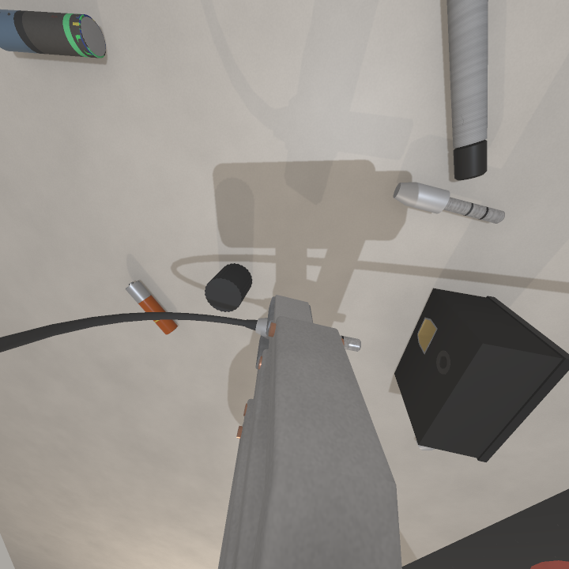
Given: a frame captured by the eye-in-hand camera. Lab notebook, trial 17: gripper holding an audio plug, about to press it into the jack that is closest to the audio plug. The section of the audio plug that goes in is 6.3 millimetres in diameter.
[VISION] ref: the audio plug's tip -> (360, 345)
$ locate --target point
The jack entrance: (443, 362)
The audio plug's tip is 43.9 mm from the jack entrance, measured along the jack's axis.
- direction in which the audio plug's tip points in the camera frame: [0.98, 0.18, -0.07]
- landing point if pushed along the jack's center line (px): (449, 363)
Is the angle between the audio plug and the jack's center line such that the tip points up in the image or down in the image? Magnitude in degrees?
0 deg
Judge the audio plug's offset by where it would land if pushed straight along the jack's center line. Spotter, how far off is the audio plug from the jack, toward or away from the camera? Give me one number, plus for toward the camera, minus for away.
+5.3 mm
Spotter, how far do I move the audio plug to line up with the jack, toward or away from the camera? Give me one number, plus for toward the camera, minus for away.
-5.3 mm
